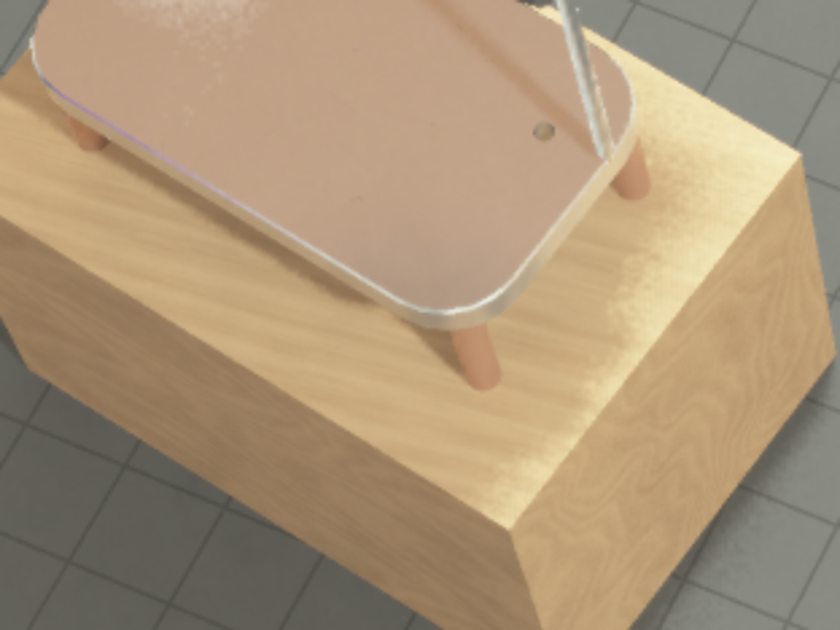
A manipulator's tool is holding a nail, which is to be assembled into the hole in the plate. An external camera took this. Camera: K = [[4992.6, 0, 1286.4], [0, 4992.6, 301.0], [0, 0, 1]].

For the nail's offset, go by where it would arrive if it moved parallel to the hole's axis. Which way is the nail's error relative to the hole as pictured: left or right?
Right
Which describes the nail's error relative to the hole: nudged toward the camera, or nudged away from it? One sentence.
It's nudged toward the camera.
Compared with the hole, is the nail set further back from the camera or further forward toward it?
Further forward
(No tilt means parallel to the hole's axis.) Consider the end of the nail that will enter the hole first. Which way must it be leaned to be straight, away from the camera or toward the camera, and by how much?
Toward the camera, 2°
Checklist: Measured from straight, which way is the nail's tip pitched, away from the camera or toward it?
The tip is pitched 2° away from the camera.
